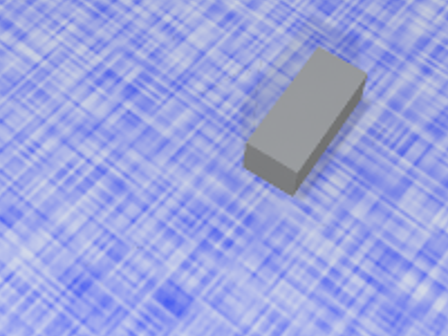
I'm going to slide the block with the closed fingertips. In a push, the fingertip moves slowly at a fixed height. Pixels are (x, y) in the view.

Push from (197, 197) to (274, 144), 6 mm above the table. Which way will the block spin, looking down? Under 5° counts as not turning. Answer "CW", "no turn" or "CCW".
no turn
